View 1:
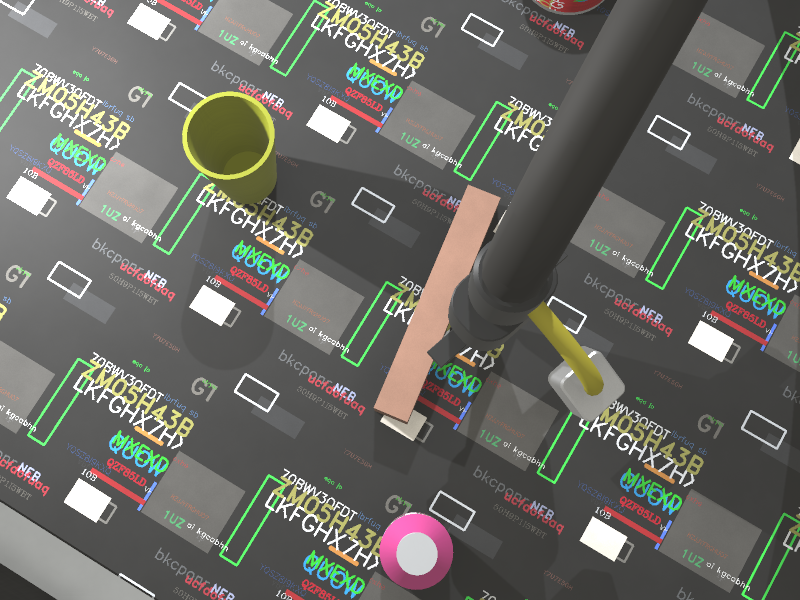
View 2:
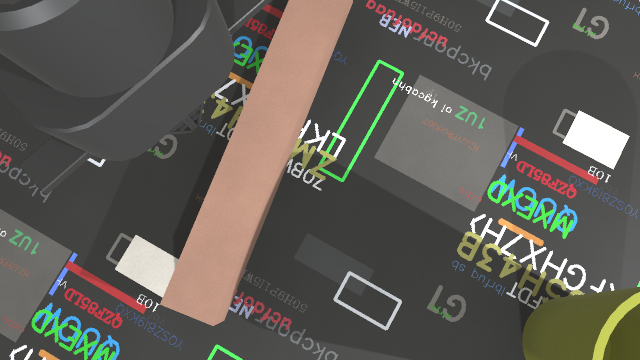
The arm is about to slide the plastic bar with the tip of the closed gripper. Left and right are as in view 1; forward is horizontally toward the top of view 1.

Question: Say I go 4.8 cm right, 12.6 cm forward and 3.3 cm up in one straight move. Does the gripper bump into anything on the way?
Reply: No
